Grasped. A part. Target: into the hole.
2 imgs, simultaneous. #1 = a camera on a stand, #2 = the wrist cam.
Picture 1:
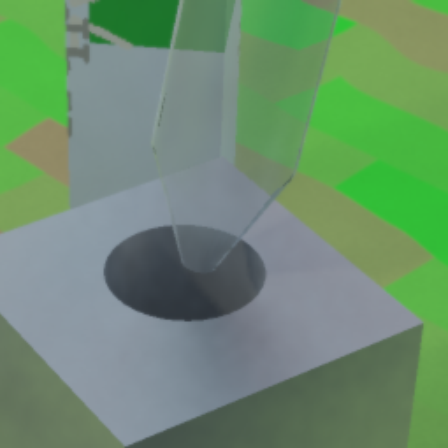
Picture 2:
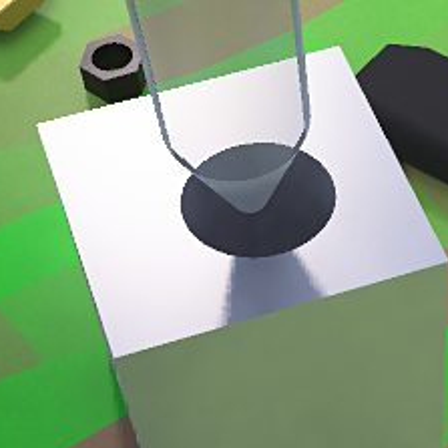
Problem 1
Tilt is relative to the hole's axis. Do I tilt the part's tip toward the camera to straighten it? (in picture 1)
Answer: No.
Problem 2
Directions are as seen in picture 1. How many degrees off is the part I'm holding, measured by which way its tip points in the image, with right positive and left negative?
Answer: -10°
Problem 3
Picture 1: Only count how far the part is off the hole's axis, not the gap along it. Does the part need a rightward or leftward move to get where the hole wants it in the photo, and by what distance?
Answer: Leftward, 1.5 mm
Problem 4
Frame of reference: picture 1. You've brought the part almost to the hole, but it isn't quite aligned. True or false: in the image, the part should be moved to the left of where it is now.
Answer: True
